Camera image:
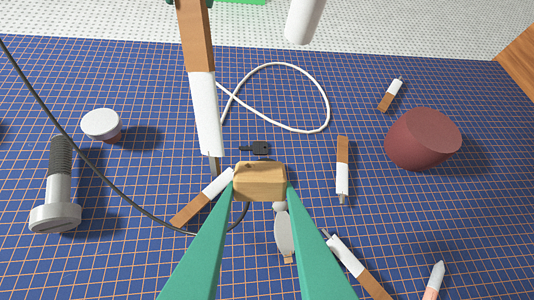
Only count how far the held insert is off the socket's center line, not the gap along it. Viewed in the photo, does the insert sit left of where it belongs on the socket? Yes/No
Yes
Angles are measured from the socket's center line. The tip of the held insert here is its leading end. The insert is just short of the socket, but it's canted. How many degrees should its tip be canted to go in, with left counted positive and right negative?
+3.4°
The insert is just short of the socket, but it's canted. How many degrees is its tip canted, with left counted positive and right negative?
-3.4°
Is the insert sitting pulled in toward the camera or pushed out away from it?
Pulled in toward the camera, 9.6 mm.
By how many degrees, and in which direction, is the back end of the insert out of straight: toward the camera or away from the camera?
3.7°, away from the camera
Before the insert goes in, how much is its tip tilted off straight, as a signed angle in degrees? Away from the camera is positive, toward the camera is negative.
-3.7°
